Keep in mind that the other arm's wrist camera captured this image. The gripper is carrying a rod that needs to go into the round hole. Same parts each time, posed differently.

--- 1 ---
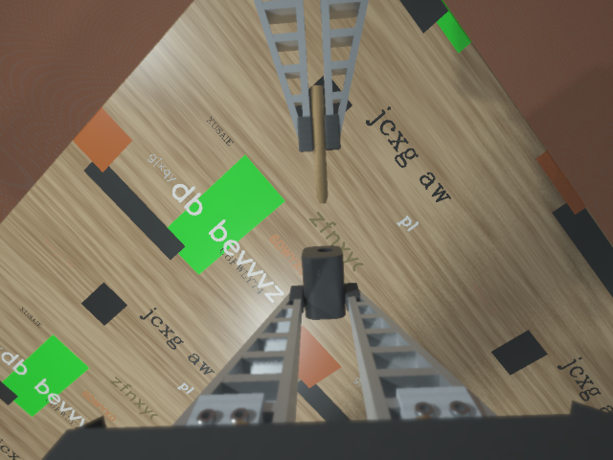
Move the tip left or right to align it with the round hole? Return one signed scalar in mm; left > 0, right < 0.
0
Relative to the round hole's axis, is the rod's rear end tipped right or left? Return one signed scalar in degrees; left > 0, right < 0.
0
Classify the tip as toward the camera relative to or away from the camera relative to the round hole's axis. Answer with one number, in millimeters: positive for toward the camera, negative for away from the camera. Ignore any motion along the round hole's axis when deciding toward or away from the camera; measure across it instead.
0
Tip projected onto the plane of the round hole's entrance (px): x=325, y=250
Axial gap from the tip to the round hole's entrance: 23 mm

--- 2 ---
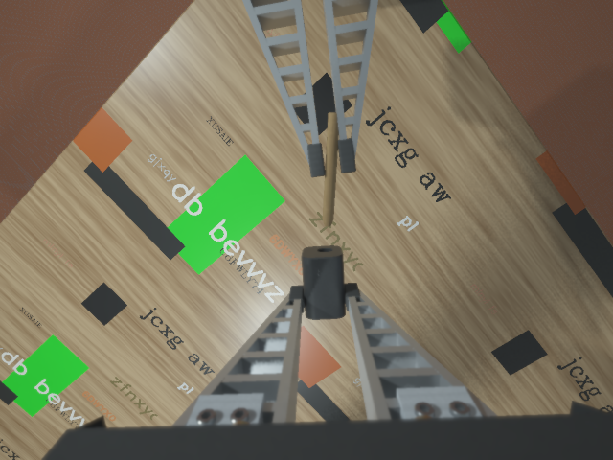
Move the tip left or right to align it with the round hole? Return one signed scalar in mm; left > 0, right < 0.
2
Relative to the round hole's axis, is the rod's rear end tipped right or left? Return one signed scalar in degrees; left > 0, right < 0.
-6
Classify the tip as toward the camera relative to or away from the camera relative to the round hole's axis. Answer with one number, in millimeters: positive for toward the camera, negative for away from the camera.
-2
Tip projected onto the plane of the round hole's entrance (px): x=328, y=249
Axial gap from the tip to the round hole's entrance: 12 mm
